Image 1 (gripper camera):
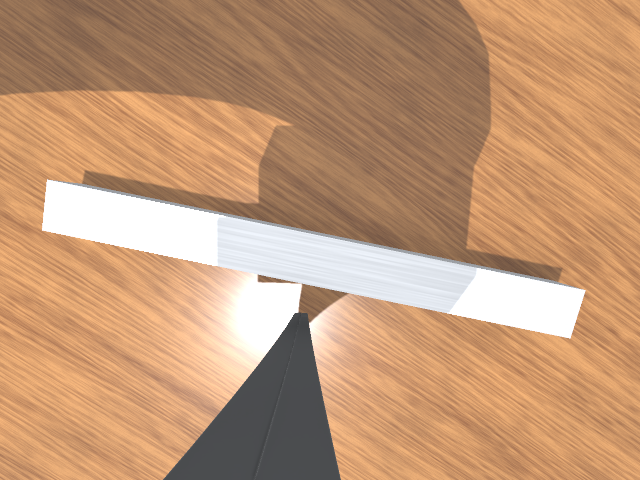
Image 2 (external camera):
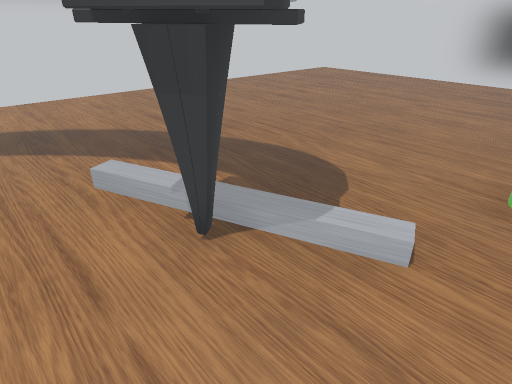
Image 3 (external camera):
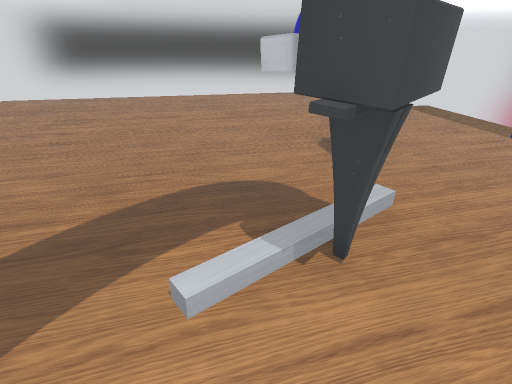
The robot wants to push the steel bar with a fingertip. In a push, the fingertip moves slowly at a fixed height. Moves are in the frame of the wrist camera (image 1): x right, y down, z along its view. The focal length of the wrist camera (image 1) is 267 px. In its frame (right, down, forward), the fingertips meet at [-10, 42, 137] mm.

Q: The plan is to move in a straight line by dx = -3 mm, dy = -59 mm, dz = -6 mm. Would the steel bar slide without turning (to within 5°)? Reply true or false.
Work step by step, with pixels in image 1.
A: The push goes from [301, 320] to [294, 204].
In image 1, it goes mostly up.
The center of mass is at [313, 257].
The push's line passes left of the center of mass.
Pushing up, left of the center of mass, turns it clockwise.
Answer: false
